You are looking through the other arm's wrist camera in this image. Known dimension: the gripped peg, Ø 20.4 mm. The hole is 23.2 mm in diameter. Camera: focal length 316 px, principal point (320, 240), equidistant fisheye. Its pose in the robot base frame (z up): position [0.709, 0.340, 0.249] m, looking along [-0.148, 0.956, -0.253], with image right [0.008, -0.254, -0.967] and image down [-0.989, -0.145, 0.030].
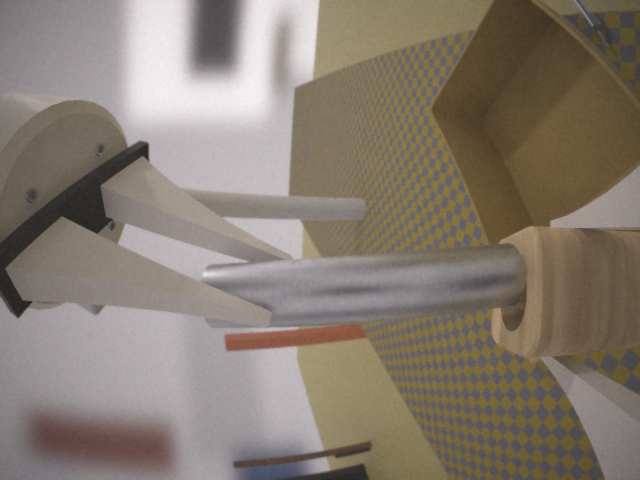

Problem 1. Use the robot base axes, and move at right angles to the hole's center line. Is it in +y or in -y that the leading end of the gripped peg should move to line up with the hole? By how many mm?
-y, 0.1 mm
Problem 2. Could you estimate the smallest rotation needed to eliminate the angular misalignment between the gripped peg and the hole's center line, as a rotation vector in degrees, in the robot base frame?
[-9, 4, -2]
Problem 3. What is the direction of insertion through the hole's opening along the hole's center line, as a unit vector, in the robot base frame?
[0.01, -0.45, -0.89]
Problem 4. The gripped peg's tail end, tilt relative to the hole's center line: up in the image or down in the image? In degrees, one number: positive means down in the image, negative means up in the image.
+7
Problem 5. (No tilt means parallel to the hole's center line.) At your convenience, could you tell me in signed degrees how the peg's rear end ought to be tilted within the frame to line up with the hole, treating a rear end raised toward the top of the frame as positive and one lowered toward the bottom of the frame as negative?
+7°
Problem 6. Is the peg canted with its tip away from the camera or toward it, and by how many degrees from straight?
Tip away from the camera, 7°
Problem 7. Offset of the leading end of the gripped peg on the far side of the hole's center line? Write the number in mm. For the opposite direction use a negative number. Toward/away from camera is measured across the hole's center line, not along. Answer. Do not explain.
-2.0
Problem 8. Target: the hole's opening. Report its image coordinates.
(512, 296)
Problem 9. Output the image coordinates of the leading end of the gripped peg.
(509, 274)
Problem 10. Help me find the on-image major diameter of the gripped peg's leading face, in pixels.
63 px
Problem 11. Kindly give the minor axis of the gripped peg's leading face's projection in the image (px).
30 px
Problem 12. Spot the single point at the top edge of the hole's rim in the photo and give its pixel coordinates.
(513, 261)
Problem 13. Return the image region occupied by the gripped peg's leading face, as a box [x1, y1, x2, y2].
[495, 243, 525, 305]
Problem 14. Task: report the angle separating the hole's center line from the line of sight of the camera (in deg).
67 degrees
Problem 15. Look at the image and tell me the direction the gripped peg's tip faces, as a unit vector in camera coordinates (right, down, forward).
[1.00, -0.07, -0.07]
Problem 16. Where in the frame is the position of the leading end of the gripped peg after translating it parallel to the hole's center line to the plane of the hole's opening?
(515, 274)
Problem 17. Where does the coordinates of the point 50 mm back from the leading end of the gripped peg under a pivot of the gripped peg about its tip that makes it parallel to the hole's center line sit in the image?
(358, 270)
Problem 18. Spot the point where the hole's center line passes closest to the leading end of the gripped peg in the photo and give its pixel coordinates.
(506, 296)
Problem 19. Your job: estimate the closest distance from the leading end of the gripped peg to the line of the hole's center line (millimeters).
7.5 mm
